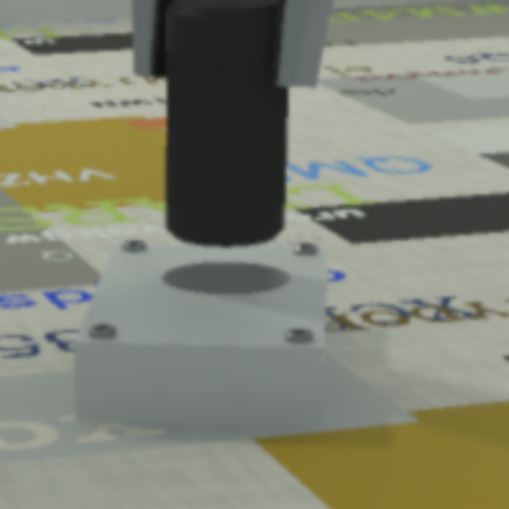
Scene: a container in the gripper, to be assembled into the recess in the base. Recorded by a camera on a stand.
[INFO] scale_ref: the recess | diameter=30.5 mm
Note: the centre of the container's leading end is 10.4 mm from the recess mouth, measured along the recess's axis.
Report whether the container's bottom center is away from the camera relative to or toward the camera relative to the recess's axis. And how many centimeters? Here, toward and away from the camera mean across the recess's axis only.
Hard to tell from this view: somewhere between 1.00 cm toward and 0.10 cm away. I'd look again from closer, or from another side.
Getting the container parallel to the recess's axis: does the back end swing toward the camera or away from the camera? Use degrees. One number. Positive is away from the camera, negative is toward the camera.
0
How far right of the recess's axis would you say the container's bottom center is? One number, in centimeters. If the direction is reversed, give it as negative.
-0.05
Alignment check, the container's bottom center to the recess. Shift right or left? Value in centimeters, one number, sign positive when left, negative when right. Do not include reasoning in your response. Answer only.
-0.05
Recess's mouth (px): x=226, y=277
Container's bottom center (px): x=224, y=235
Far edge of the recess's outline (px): x=226, y=261
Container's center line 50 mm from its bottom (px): x=228, y=15
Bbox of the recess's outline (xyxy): [161, 261, 290, 294]
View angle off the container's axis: 76°
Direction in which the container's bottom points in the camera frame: [0.01, 0.92, 0.40]
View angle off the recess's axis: 75°
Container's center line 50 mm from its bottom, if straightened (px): x=228, y=15
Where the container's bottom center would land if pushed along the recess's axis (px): x=224, y=278
